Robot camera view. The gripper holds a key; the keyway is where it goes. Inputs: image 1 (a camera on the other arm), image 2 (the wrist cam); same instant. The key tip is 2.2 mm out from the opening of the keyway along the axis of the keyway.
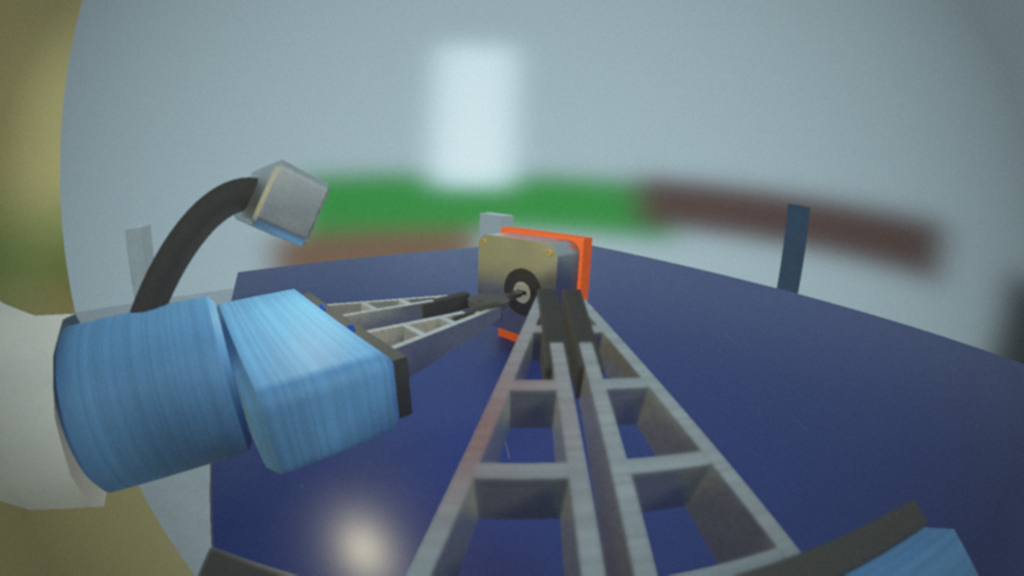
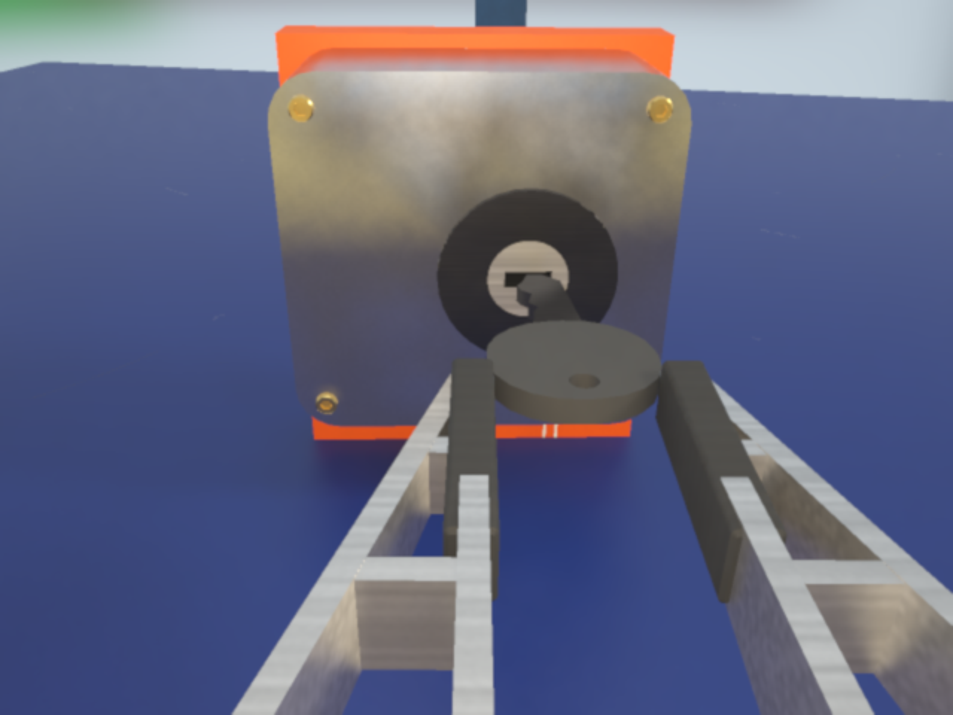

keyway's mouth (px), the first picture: (521,292)
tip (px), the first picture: (520,292)
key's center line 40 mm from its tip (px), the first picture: (478,305)
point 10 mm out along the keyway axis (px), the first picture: (511,295)
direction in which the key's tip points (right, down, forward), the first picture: [0.60, -0.17, 0.78]
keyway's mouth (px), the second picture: (528,279)
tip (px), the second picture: (533,282)
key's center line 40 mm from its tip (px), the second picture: (585,398)
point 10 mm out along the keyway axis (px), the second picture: (533,303)
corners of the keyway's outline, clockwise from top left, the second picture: (504,271), (552,271), (551,286), (504,287)
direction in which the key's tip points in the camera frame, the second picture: [-0.11, -0.45, 0.89]
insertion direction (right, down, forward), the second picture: [-0.03, -0.47, 0.88]
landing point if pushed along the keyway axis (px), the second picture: (532,277)
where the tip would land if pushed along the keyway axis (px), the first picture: (522,291)
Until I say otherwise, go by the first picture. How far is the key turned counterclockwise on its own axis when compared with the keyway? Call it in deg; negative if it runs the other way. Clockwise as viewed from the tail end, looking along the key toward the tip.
0
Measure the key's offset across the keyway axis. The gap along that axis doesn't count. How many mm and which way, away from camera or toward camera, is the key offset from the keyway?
1 mm toward the camera.
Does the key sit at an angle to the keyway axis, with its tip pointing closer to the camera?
no
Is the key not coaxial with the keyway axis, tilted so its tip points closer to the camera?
no
